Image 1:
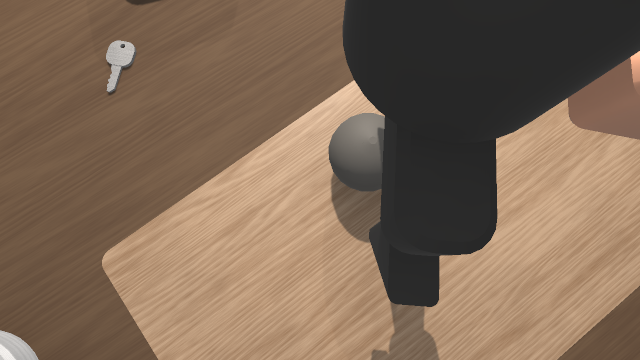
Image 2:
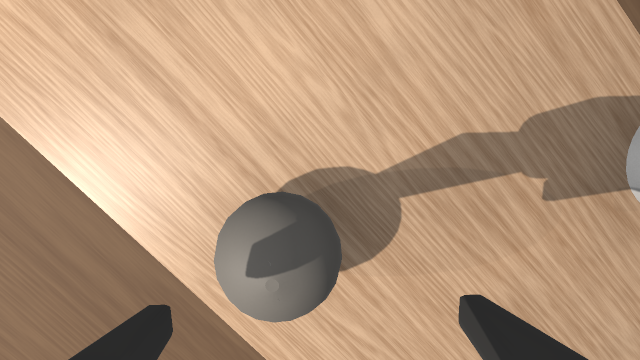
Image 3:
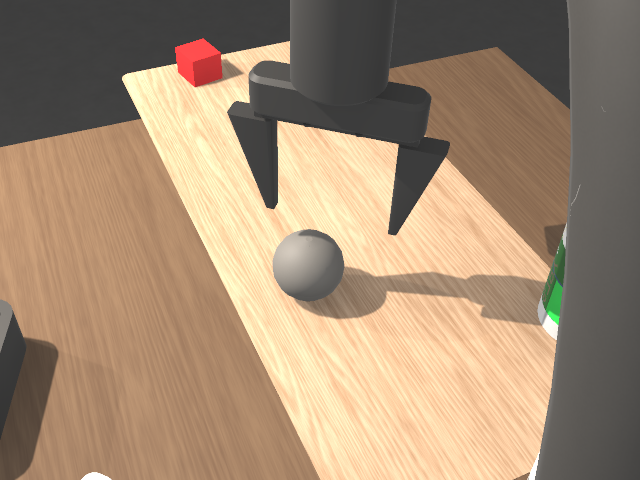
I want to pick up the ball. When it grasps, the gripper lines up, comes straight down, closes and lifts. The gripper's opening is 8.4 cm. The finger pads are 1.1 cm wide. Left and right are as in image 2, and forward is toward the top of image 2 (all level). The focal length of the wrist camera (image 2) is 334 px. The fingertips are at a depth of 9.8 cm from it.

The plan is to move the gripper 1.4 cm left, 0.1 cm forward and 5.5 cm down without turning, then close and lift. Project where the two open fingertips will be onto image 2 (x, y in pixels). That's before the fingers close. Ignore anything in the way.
(190, 244) and (376, 238)

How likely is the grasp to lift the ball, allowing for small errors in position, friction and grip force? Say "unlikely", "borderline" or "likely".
likely

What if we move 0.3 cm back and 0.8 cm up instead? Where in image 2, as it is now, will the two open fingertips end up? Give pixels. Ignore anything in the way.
(160, 346) and (470, 335)

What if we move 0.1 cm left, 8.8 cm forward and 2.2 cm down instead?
(175, 15) and (448, 11)
